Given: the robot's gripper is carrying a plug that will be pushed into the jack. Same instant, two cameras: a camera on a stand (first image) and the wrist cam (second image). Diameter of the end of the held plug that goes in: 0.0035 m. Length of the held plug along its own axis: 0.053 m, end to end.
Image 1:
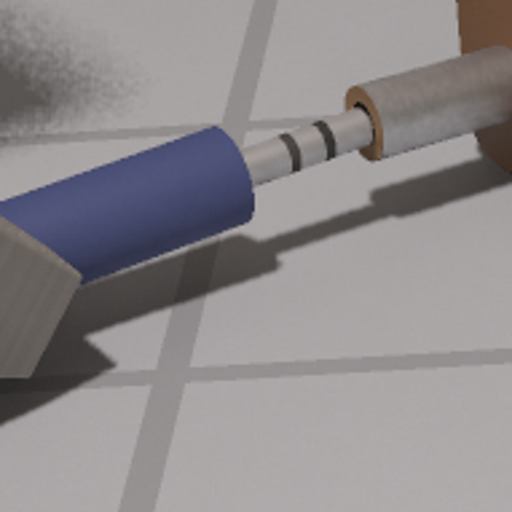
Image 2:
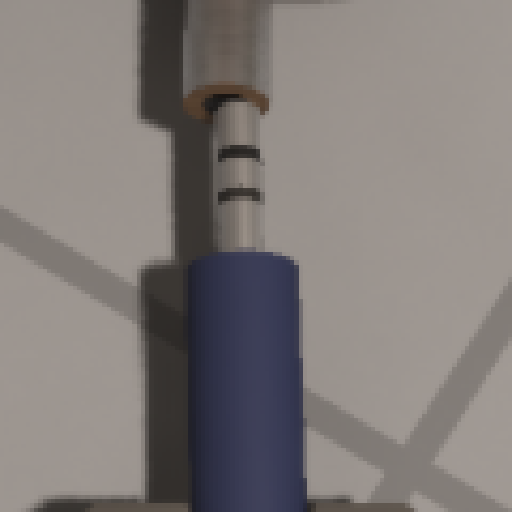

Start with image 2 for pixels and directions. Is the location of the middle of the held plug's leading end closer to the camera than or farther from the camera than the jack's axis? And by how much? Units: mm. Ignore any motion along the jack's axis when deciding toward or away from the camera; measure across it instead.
Closer, 0.3 mm
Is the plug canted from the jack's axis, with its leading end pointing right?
No
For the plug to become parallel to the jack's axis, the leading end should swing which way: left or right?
Right
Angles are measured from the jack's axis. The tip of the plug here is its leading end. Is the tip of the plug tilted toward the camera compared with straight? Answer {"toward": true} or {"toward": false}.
{"toward": true}
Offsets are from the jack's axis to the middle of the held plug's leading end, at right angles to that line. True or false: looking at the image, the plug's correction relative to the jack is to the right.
False
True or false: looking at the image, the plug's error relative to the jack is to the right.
True
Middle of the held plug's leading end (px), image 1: (366, 125)
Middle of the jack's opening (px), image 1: (364, 123)
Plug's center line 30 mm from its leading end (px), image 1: (61, 236)
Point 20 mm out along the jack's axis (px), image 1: (160, 183)
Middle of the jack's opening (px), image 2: (226, 104)
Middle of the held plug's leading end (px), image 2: (237, 105)
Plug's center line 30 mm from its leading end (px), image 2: (247, 469)
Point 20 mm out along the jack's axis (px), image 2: (223, 337)
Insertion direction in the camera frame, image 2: [0.00, -0.94, 0.33]
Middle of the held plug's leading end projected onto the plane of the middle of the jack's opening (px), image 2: (237, 103)
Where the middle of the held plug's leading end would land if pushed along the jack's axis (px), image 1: (368, 124)
